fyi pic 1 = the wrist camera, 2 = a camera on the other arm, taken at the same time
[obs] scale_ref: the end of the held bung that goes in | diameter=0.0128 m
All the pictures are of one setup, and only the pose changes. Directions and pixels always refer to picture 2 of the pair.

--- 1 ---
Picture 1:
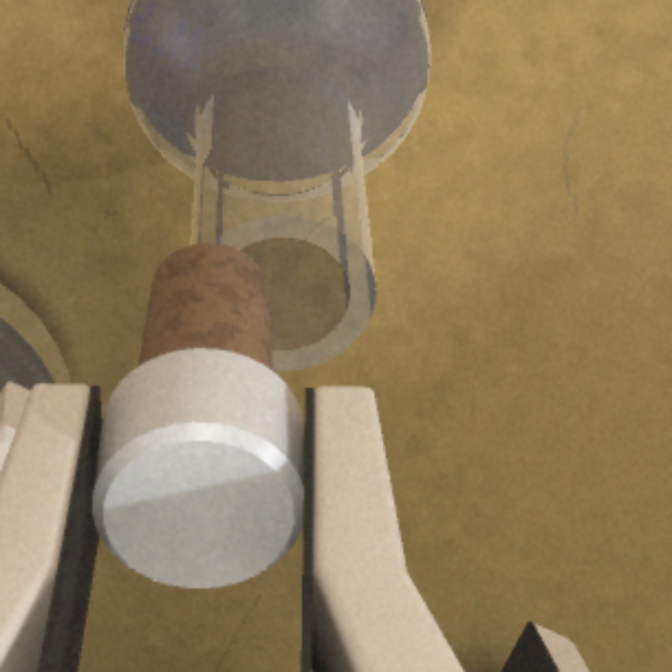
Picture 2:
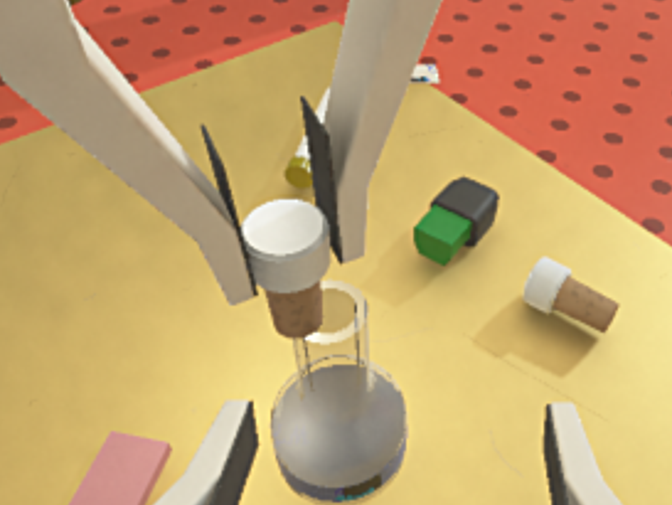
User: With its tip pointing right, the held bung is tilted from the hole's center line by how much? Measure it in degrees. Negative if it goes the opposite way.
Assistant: 0

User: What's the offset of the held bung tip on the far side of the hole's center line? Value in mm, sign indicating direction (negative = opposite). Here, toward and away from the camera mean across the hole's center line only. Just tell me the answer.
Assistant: -1.3

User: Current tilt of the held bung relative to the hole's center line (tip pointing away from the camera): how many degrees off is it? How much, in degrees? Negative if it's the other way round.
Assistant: 0

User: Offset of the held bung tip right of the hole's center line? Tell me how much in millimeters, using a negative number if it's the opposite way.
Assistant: -7.2

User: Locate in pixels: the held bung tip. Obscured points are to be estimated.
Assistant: [298, 318]

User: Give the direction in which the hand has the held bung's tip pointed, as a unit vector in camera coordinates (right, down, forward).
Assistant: [-0.05, 0.71, 0.70]

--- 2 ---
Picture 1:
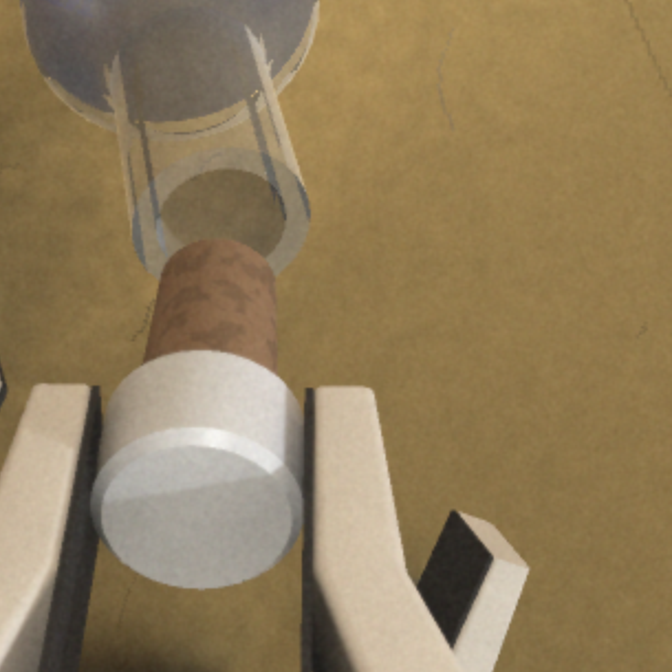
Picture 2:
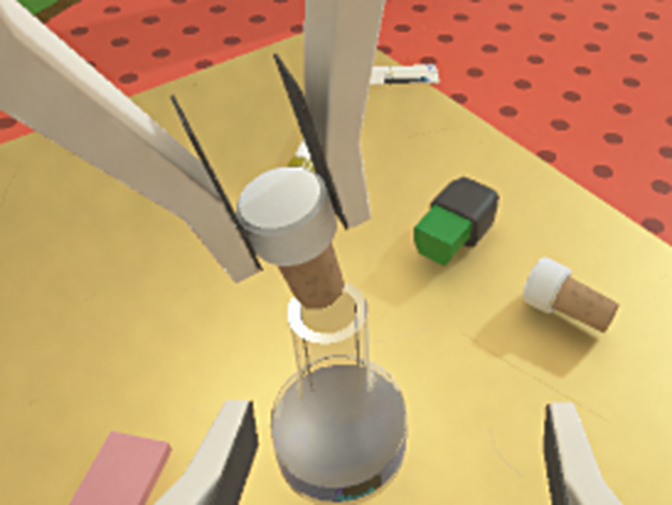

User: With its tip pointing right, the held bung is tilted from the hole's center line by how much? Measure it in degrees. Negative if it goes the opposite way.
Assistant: +10

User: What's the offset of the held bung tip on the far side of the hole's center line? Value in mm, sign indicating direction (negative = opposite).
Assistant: -1.0

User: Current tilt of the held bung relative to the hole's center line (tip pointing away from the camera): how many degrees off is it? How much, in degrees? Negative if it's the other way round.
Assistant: +3

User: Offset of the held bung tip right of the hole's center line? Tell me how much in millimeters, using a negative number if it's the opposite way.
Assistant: -1.5

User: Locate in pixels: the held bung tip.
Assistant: [319, 288]

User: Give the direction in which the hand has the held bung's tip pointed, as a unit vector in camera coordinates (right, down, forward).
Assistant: [0.12, 0.64, 0.76]

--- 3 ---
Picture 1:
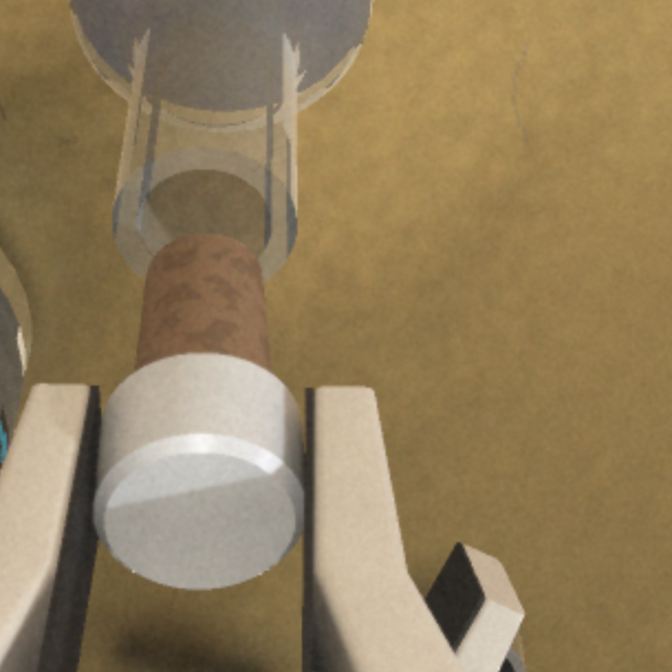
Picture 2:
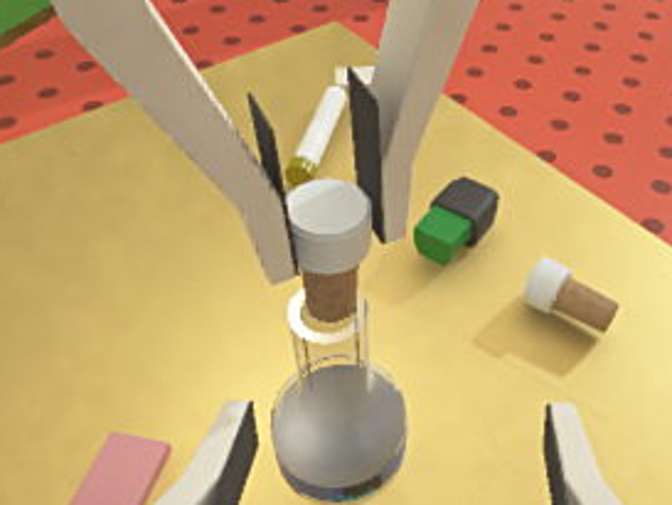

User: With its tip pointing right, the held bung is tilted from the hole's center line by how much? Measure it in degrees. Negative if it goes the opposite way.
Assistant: -2

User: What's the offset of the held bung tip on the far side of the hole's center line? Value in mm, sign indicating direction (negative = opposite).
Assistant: -2.3

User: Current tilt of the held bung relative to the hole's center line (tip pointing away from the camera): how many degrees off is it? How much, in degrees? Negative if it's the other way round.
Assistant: +1

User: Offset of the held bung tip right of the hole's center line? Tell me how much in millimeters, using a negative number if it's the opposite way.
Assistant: +0.9

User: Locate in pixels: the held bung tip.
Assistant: [331, 302]

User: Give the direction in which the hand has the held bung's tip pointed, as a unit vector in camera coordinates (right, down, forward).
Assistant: [-0.08, 0.70, 0.71]

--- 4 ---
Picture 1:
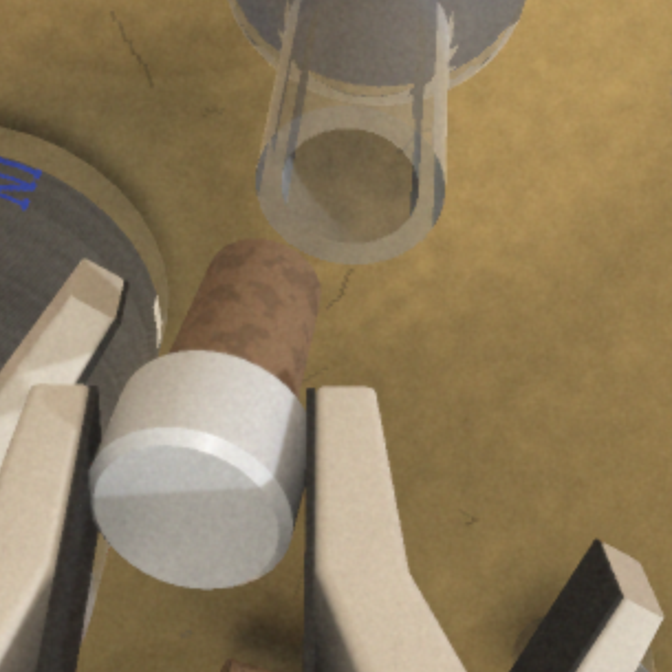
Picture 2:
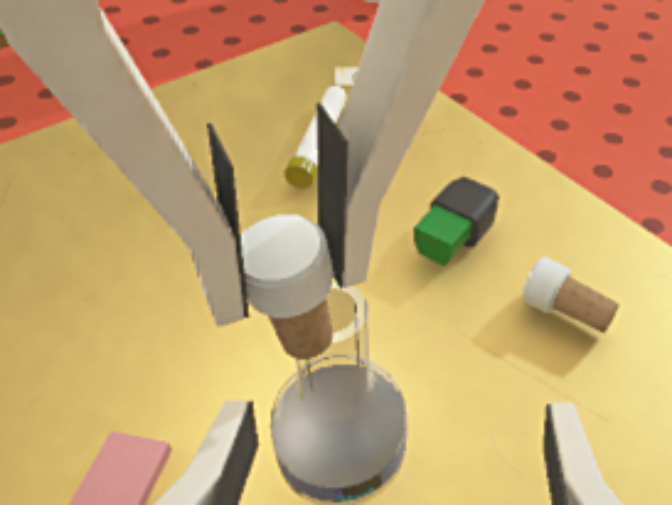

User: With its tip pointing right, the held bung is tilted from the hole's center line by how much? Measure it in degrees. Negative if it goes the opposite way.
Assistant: +5

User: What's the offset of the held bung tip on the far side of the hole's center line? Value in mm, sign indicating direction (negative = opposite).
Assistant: -10.7

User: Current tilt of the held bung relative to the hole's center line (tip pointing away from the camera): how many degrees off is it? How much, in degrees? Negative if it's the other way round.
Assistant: +2

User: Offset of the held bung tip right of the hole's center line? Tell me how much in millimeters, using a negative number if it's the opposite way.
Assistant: -5.5

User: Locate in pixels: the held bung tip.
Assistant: [307, 336]

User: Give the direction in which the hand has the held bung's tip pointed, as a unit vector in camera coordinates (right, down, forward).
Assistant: [0.04, 0.67, 0.74]

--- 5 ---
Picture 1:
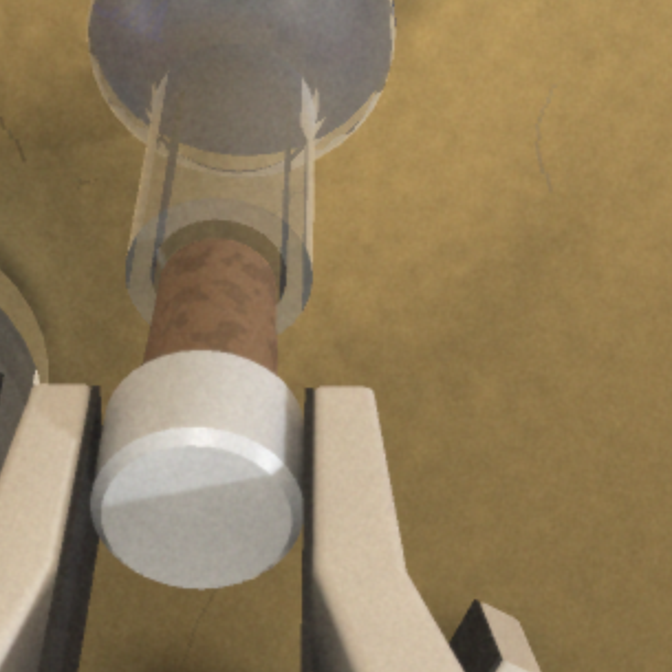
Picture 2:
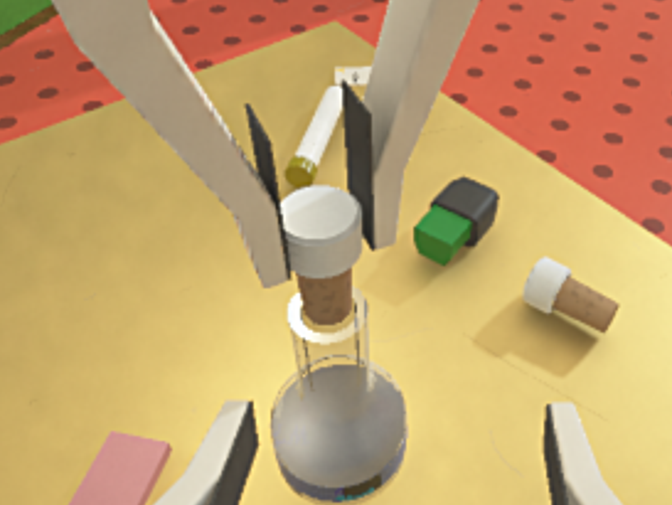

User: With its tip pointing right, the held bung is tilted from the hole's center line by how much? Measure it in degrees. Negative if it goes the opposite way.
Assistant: 0

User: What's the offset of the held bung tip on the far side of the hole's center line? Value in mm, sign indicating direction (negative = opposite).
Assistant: 0.0

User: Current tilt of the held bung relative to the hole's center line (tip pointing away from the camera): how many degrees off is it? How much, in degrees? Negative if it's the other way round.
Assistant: 0

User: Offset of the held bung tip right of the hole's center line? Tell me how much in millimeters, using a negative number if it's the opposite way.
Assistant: 0.0

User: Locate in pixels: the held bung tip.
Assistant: [327, 305]

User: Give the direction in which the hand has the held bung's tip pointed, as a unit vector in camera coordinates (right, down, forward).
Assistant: [-0.05, 0.71, 0.70]
